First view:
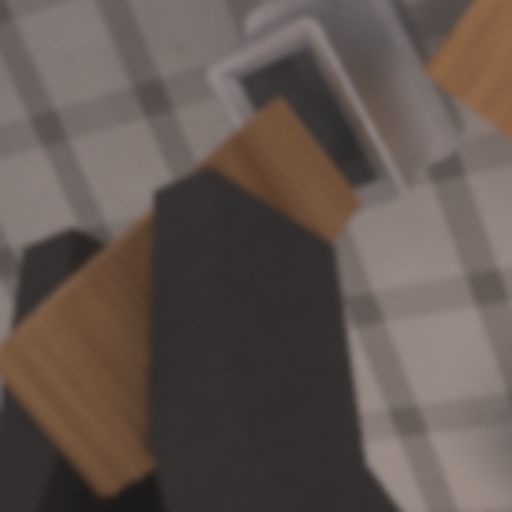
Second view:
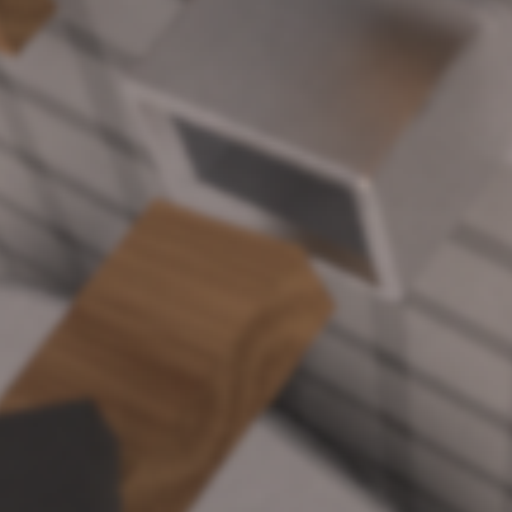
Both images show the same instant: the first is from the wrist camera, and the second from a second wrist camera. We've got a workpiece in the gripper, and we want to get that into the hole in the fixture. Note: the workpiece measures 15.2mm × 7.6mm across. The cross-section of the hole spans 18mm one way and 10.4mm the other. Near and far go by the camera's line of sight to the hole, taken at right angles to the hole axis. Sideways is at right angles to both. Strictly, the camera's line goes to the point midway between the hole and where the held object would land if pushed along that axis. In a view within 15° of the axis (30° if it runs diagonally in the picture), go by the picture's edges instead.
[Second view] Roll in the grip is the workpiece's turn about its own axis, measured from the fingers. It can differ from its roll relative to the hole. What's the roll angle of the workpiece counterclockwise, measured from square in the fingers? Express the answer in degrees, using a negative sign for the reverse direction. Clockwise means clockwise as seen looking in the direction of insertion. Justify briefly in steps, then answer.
Across its tip, its midline runs from (176, 225) to (320, 276)
Square in the fingers, that would run from (169, 214) to (326, 287)
So it's rolled about 11° counterclockwise
=> +11

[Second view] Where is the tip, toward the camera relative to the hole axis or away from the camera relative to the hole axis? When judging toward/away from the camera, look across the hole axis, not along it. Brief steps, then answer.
The second view: tip at (245, 249), hole at (259, 194)
The first view: tip at (298, 166), hole at (303, 133)
Let g be the gap along the axis, d the offset away from the second view's camera, and s the offset to the right in the second view
s ≈ 1.8 mm
In the second view it looks 4.0 mm out along the axis: 0.92 g + 0.39 d = 4.0
In the first view it looks 2.1 mm across the axis (right is positive): -0.8 d + 0.6 s = 2.1
Solving: g = 4.9 mm, d = -1.3 mm
=> Toward

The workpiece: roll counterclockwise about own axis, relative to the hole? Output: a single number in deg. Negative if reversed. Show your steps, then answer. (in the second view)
Across its tip, its midline runs from (176, 225) to (320, 276)
Matched to the hole, that would run from (169, 214) to (326, 287)
So it's rolled about 11° counterclockwise
=> +11

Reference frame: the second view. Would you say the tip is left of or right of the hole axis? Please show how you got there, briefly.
Tip at (245, 249), hole at (259, 194)
Gap along the axis ≈ 4.9 mm
Pushed straight in, it lands at (281, 203)
Its miss has a component of 23.5 px right
Scale that way ≈ 12.84 px/mm
Offset = 23.5 / 12.84 = 1.8 mm
=> Right
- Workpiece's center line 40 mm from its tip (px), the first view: (121, 356)
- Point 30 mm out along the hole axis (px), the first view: (194, 250)
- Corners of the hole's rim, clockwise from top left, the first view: (231, 82), (302, 48), (376, 184), (304, 213)
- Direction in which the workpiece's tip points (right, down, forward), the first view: [0.36, -0.41, 0.84]
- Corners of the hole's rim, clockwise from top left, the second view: (153, 114), (340, 194), (365, 274), (188, 194)
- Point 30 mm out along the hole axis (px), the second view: (23, 492)
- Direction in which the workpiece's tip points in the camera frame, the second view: [0.57, -0.78, 0.25]
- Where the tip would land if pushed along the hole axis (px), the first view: (313, 149)
